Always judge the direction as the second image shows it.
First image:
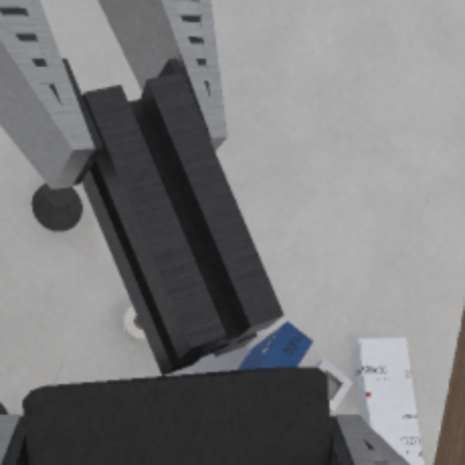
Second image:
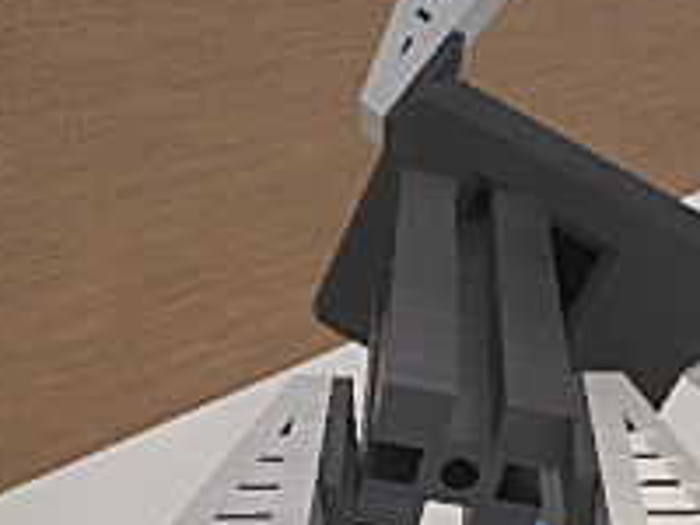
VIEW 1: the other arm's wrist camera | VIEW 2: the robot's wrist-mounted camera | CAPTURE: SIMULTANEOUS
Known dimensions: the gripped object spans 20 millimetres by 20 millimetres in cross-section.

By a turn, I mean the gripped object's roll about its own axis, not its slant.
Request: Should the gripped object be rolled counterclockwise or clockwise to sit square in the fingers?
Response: counterclockwise
